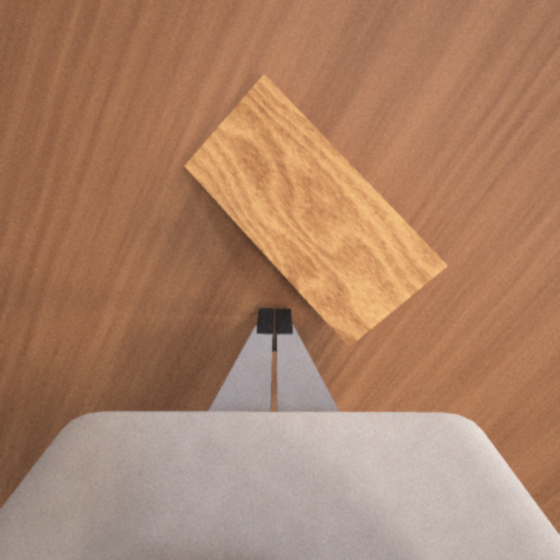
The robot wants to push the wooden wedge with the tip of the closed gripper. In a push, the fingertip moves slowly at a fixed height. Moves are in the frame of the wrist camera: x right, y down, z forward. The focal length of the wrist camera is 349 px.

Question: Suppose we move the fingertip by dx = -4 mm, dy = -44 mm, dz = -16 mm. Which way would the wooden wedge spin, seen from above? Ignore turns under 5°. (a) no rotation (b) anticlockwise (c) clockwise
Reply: c

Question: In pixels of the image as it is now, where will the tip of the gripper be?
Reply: [266, 225]

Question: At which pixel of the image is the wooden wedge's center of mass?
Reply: [328, 233]
